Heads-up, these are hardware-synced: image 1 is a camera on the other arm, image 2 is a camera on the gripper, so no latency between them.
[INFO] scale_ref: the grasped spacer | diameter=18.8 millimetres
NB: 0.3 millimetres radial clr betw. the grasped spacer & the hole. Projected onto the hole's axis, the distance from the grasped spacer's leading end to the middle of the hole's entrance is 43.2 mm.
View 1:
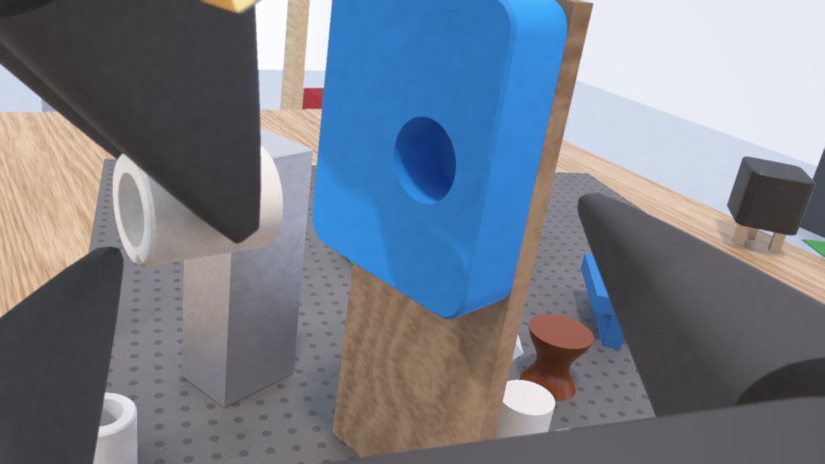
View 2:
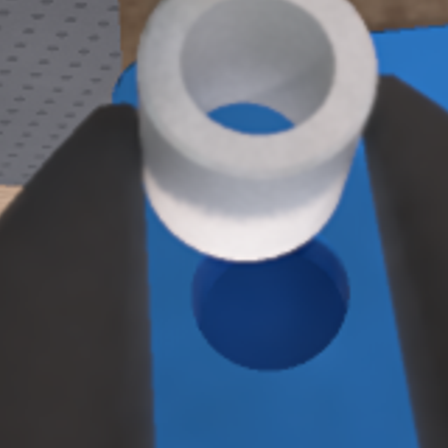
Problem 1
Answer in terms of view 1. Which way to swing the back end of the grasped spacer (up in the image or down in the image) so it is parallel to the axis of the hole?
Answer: Down
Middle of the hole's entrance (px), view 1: (423, 160)
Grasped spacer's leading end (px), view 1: (257, 195)
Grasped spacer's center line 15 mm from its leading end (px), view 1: (175, 204)
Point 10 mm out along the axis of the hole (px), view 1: (390, 166)
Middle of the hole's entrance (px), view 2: (270, 292)
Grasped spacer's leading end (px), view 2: (244, 162)
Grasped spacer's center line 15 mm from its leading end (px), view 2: (253, 99)
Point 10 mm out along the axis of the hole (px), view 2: (268, 270)
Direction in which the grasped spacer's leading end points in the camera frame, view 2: [-0.13, 0.38, 0.92]
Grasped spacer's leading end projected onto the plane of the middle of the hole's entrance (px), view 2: (261, 285)
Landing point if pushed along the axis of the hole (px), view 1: (426, 166)
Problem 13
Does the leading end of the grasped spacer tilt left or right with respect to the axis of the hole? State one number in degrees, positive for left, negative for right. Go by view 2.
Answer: +5.4
